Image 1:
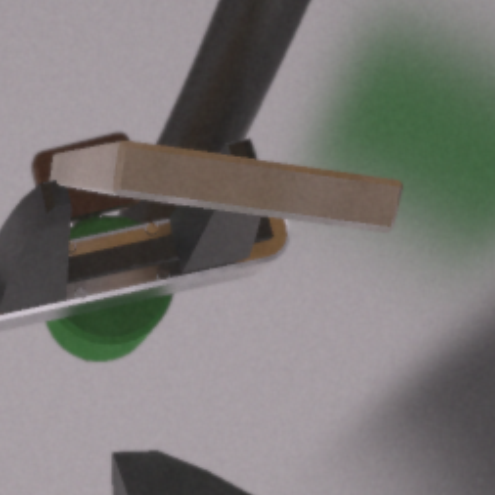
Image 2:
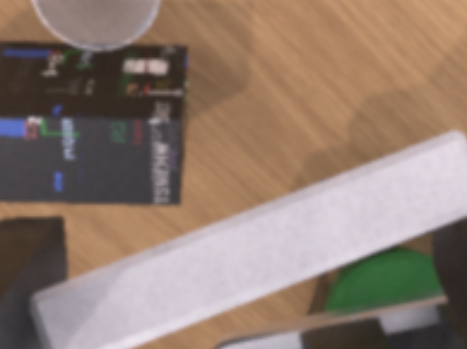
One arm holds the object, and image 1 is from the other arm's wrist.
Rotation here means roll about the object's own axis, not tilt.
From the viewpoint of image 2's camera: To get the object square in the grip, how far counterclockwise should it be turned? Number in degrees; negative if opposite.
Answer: -19

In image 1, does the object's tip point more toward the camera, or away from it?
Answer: Toward
